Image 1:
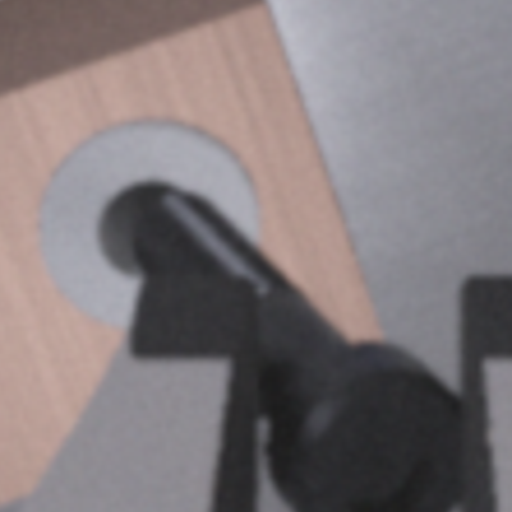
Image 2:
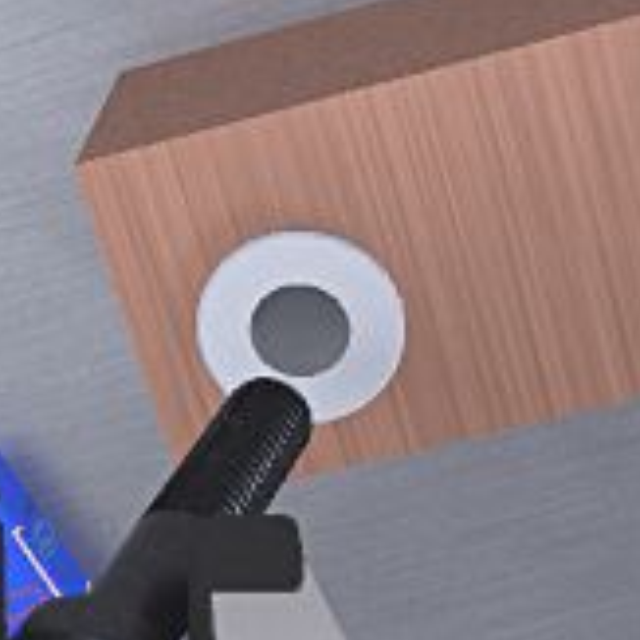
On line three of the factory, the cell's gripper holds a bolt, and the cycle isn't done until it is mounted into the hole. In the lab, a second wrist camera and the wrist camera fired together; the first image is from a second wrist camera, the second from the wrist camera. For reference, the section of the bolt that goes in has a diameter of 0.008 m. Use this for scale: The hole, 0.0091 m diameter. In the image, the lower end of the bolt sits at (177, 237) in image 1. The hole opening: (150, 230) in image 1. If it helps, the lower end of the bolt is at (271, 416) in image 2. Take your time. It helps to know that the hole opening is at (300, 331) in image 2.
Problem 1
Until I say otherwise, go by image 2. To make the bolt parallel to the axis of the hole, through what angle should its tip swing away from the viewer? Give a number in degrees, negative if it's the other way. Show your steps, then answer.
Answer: Tip at (271, 416)
30 mm back along its center line: (145, 600)
If it were straight, that would be at (241, 591)
The difference has a component of 30.0 px away from the viewer
At about 11.68 px/mm, that's 30.0 / 11.68 = 2.6 mm
Its back end leans asin(2.6 / 30) = 5° that way, so its tip points toward the viewer
=> 5
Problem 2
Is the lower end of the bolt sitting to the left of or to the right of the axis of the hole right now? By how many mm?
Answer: left, 1.4 mm
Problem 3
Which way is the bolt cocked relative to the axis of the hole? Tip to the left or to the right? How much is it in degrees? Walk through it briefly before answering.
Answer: Tip at (271, 416)
30 mm back along its center line: (145, 600)
If it were straight, that would be at (241, 591)
The difference has a component of 94.7 px to the left
At about 13.68 px/mm, that's 94.7 / 13.68 = 6.9 mm
Its back end leans asin(6.9 / 30) = 13° that way, so its tip points to the right
=> right, 13°
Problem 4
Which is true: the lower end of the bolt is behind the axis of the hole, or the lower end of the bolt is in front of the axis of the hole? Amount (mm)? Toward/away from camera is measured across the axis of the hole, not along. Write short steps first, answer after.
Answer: Image 2: tip at (271, 416), hole at (300, 331)
Image 1: tip at (177, 237), hole at (150, 230)
Let g be the gap along the axis, d the offset away from image 2's camera, and s the offset to the right in image 2
s ≈ -1.4 mm
In image 2 it looks 7.6 mm out along the axis: 0.39 g + 0.92 d + 0.01 s = 7.6
In image 1 it looks 0.8 mm out along the axis: 0.39 g - 0.91 d - 0.16 s = 0.8
Solving: g = 10.5 mm, d = 3.8 mm
=> behind, 3.8 mm
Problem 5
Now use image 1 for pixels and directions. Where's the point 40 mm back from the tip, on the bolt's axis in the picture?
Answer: (360, 439)
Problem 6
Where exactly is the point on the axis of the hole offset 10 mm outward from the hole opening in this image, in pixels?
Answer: (156, 280)
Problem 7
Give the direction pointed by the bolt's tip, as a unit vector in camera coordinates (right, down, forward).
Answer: [-0.37, -0.17, 0.91]
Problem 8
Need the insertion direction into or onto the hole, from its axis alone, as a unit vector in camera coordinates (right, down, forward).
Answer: [-0.14, -0.25, 0.96]
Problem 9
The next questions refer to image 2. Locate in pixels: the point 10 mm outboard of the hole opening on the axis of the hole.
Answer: (293, 376)
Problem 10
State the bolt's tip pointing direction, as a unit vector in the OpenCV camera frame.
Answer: [0.37, -0.35, 0.86]
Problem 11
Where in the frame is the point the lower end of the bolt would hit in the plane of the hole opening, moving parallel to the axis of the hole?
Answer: (279, 367)
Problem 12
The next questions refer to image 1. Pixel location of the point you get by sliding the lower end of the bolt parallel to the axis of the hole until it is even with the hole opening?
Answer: (171, 188)
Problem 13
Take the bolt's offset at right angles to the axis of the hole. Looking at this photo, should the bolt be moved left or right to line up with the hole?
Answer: It should be moved left.
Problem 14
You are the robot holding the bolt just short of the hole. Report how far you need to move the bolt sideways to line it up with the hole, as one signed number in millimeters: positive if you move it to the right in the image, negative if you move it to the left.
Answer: -2.1 mm
